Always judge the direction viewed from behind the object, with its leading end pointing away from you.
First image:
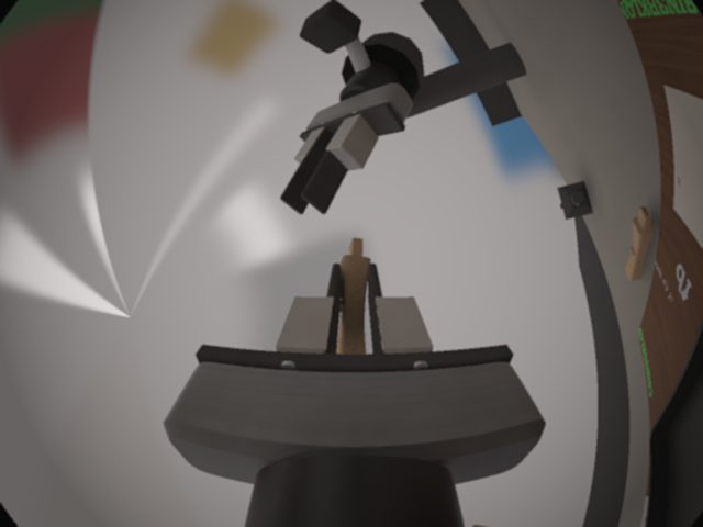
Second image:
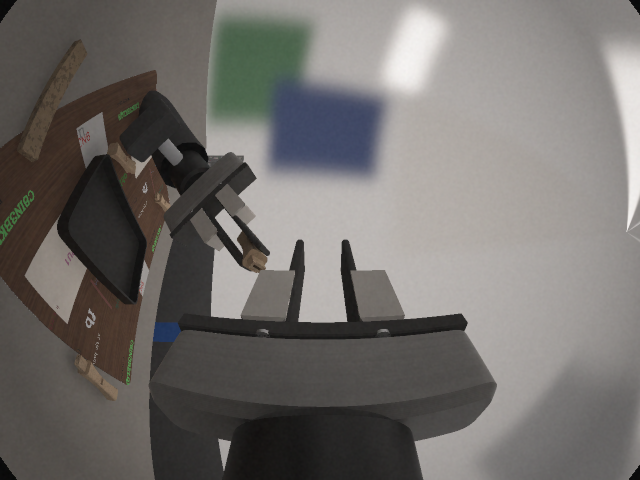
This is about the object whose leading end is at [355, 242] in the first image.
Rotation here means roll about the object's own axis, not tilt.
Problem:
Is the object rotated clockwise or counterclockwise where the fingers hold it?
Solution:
Clockwise
